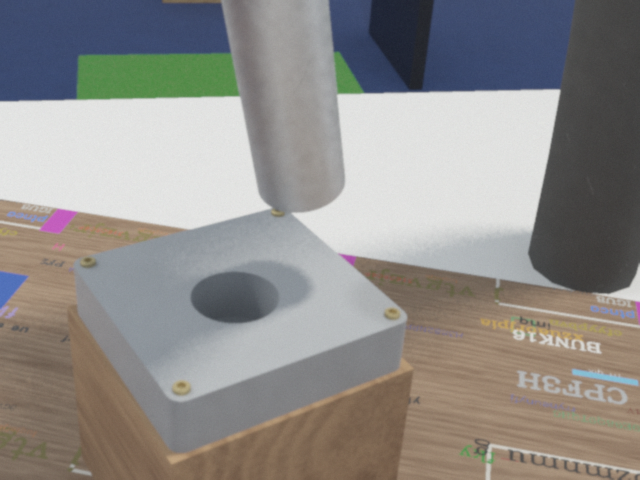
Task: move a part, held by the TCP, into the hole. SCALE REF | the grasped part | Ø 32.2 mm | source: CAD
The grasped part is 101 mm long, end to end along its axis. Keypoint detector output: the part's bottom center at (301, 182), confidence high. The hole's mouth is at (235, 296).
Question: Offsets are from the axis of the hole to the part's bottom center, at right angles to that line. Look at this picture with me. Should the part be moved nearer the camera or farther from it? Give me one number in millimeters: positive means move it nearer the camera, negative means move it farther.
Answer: +11.1 mm
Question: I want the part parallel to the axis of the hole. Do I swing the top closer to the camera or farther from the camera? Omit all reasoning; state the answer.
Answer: Farther
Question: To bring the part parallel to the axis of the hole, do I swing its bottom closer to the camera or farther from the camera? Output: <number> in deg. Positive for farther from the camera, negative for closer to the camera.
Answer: -12.7
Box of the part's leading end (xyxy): [257, 154, 345, 213]
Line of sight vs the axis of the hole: 54.3 degrees
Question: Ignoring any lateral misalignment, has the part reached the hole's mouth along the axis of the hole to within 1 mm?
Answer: No
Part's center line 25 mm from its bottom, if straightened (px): (305, 119)
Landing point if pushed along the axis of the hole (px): (295, 282)
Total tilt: 15.8 degrees
